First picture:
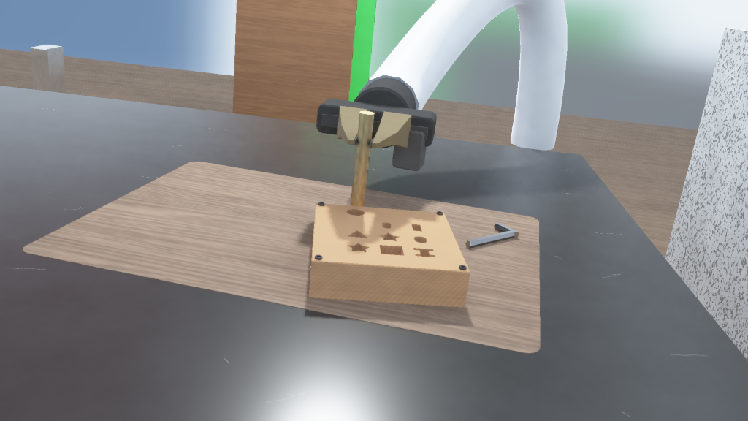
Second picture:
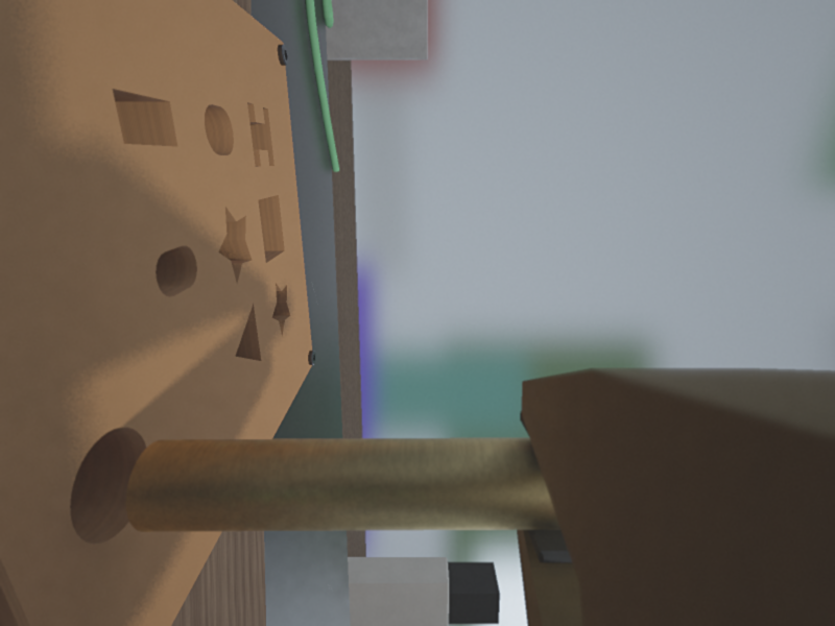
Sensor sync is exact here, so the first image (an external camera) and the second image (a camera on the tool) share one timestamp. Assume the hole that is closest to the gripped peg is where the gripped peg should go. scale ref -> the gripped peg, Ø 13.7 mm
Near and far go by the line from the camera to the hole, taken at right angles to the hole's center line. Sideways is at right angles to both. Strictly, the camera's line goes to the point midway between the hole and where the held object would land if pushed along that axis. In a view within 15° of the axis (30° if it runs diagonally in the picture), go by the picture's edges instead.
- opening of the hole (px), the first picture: (355, 212)
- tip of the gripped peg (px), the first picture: (357, 204)
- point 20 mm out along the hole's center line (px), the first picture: (357, 192)
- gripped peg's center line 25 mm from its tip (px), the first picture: (360, 179)
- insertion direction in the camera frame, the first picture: [-0.10, 0.94, 0.33]
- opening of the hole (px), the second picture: (114, 482)
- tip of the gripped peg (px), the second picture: (155, 484)
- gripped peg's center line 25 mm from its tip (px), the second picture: (311, 483)
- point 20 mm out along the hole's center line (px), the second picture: (236, 482)
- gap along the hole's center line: 7.9 mm
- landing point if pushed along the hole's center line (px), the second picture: (106, 484)
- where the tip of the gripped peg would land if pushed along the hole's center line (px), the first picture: (356, 211)
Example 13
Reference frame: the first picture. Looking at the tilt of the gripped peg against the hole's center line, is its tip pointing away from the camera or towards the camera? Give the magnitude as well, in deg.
0°
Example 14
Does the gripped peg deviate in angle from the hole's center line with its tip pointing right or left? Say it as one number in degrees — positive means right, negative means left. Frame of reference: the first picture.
0
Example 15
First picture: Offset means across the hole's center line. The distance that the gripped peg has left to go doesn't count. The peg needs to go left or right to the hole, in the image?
Left
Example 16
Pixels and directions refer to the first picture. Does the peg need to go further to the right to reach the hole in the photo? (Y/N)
N
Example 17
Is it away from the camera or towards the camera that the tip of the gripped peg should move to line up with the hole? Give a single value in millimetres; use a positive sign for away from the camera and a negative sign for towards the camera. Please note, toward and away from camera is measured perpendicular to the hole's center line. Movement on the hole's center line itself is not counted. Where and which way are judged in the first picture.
-1.6
